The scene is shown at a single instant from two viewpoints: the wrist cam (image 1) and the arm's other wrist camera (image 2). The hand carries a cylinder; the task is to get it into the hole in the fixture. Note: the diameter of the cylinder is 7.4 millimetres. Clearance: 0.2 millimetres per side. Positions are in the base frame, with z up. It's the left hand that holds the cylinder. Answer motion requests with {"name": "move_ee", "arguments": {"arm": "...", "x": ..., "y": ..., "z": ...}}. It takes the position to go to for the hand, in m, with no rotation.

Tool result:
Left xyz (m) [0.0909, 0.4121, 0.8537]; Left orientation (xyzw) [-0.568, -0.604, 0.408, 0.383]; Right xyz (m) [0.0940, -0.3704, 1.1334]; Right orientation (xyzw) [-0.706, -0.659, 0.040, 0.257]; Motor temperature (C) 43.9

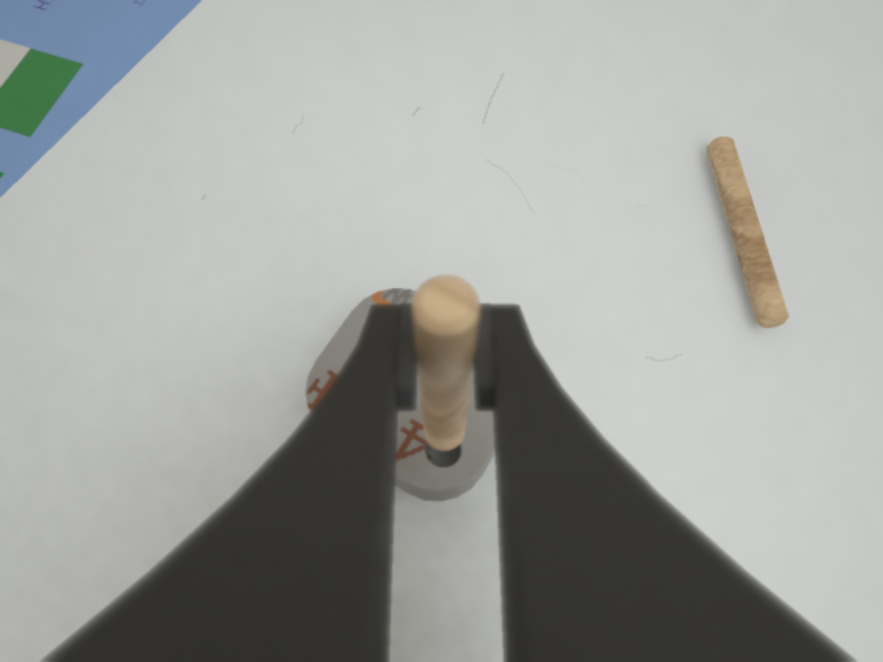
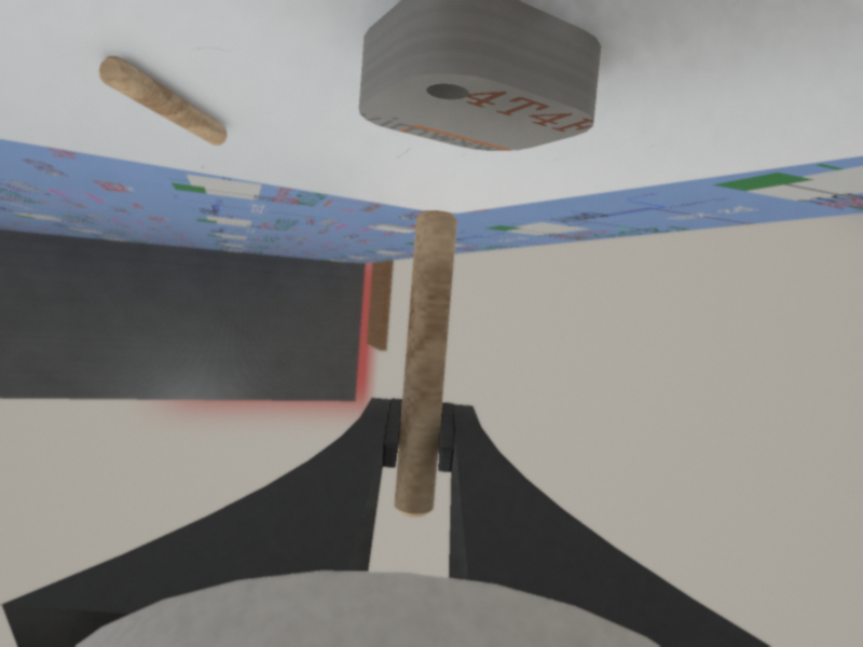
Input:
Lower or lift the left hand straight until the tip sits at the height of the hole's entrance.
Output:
{"name": "move_ee", "arguments": {"arm": "left", "x": 0.0909, "y": 0.4121, "z": 0.8318}}

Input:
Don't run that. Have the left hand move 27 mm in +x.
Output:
{"name": "move_ee", "arguments": {"arm": "left", "x": 0.1179, "y": 0.4121, "z": 0.8537}}
